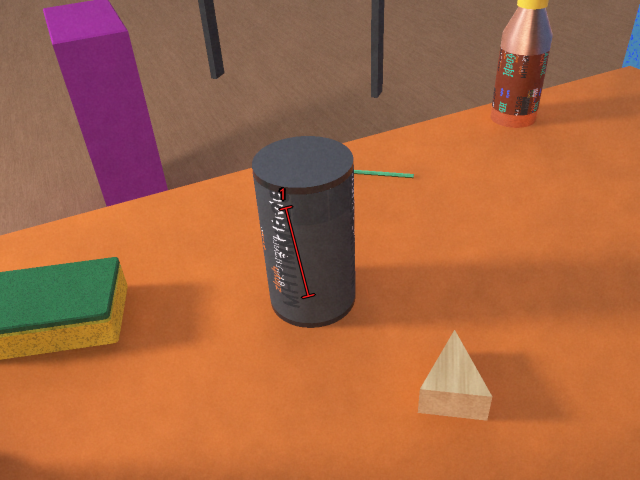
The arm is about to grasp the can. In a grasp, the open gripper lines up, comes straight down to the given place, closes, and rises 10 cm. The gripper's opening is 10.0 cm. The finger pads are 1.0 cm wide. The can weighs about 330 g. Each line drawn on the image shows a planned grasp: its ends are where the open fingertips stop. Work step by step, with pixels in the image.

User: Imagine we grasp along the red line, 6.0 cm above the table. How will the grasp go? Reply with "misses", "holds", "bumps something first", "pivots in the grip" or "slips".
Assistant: Open fingertips: [285, 208] and [308, 296]
Way in: clear.
The fingers overlap it by 6.2 cm from their tips.
Width at the pads: 6.3 cm
Once gripped, the pads press on it about 15° from head-on.
Weight: about 330 g
Center of mass: [308, 234], 1.1 cm horizontally from the middle of where it's gripped
The pads can hold that.
Answer: holds
